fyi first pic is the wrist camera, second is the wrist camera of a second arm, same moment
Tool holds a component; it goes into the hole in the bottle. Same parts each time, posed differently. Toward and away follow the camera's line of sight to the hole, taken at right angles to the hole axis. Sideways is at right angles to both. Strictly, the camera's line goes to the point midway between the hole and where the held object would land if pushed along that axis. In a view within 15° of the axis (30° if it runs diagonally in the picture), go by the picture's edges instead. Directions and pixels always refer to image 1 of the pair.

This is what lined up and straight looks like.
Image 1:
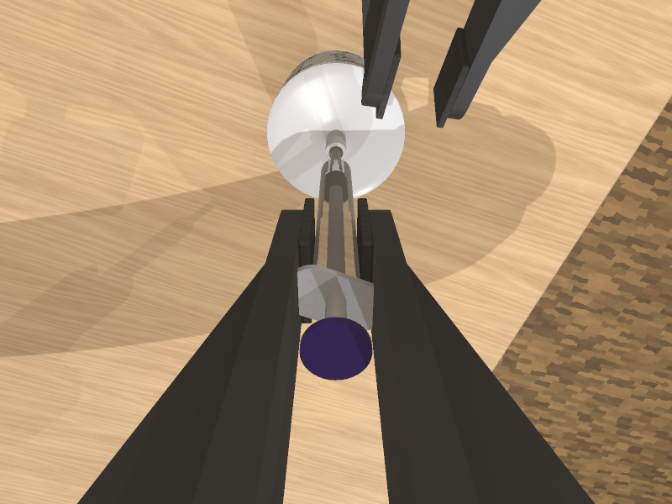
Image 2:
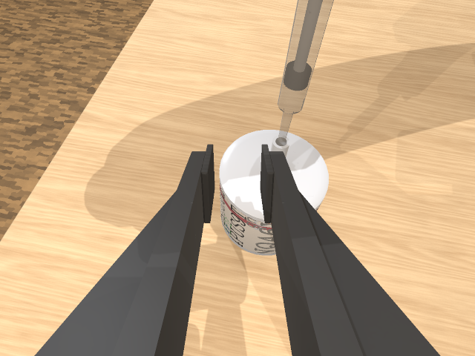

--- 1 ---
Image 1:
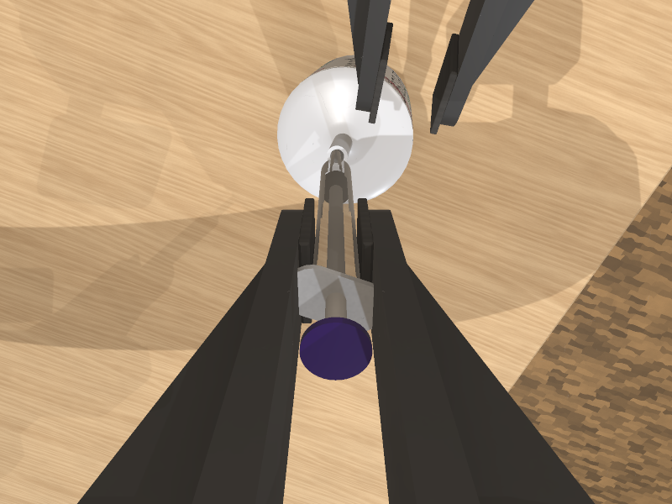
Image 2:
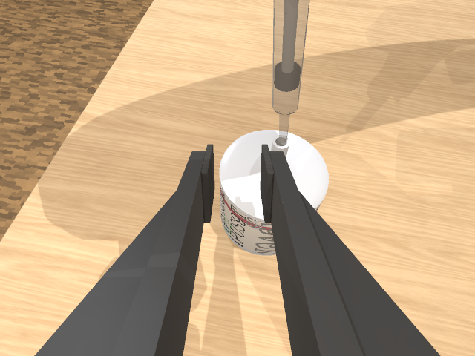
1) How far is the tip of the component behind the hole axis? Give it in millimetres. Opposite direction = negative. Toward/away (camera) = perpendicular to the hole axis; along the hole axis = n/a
-1.5
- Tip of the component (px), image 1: (335, 154)
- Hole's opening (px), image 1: (337, 156)
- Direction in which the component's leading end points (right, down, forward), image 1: [0.00, -0.46, 0.89]
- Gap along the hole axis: 3.1 mm

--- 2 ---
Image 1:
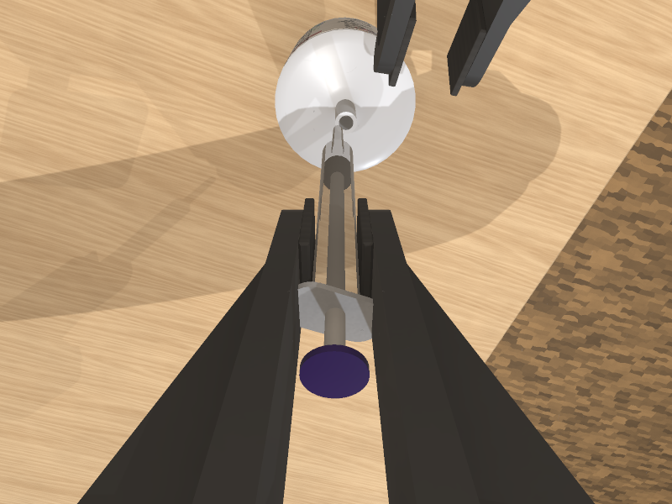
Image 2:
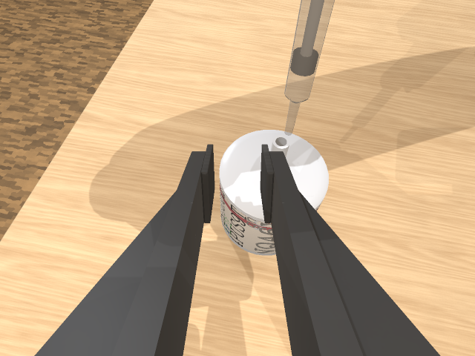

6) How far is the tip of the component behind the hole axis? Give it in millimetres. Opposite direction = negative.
1.2
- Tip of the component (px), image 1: (337, 129)
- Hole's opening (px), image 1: (346, 122)
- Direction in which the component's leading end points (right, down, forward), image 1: [0.01, -0.58, 0.82]
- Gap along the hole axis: 4.2 mm

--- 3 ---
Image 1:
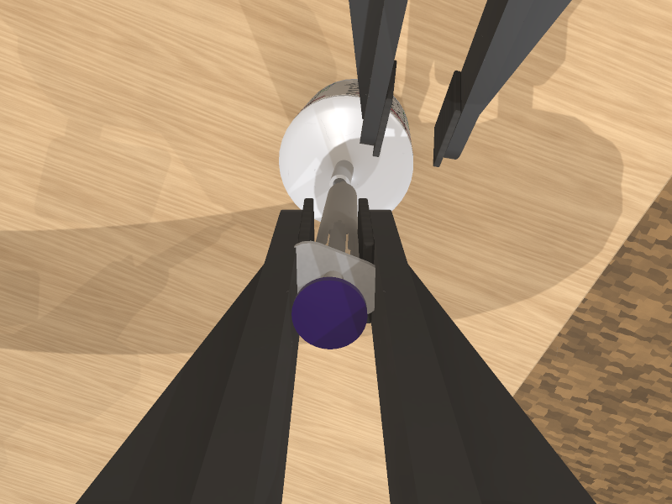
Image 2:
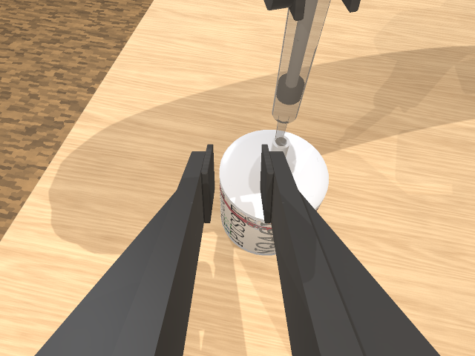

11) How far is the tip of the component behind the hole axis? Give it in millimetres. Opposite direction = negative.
-0.5
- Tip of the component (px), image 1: (343, 185)
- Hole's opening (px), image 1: (339, 184)
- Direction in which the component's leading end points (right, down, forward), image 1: [0.03, -0.31, 0.95]
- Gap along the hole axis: 1.3 mm

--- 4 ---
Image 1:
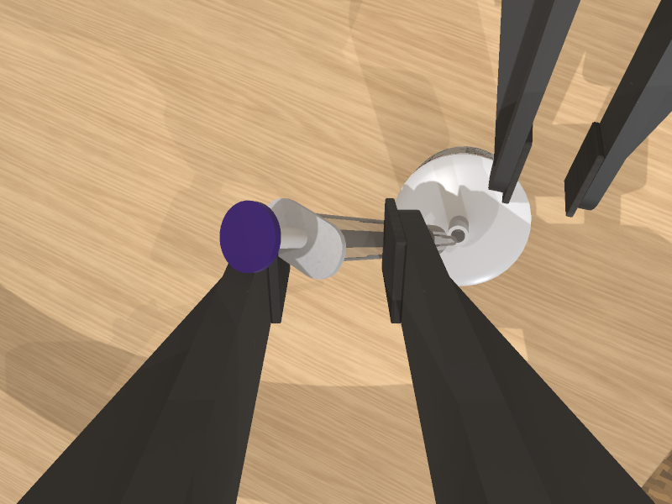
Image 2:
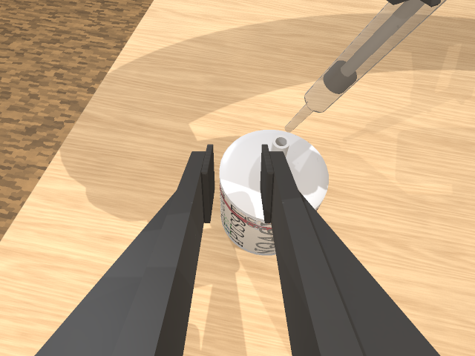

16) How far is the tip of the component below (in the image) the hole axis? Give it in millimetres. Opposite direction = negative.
-0.1
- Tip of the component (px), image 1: (452, 240)
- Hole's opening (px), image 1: (457, 235)
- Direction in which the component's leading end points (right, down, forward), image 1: [0.51, -0.01, 0.86]
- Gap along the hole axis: 8.5 mm

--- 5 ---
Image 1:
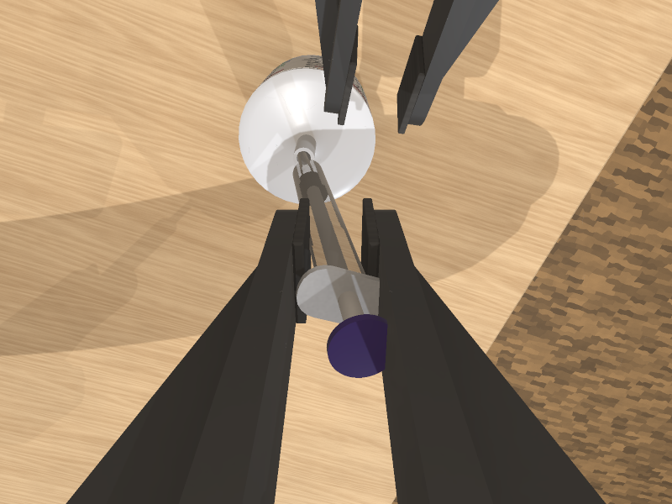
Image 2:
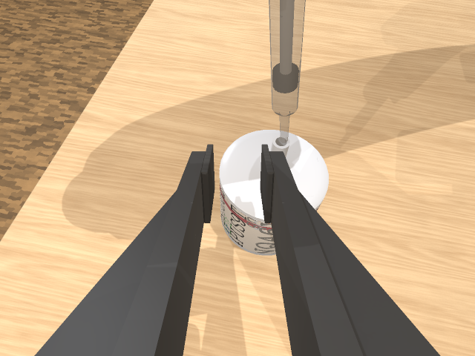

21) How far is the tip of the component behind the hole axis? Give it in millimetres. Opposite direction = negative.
-1.7
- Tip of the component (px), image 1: (302, 155)
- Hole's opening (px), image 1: (303, 158)
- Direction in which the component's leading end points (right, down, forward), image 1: [-0.15, -0.46, 0.88]
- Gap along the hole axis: 3.3 mm
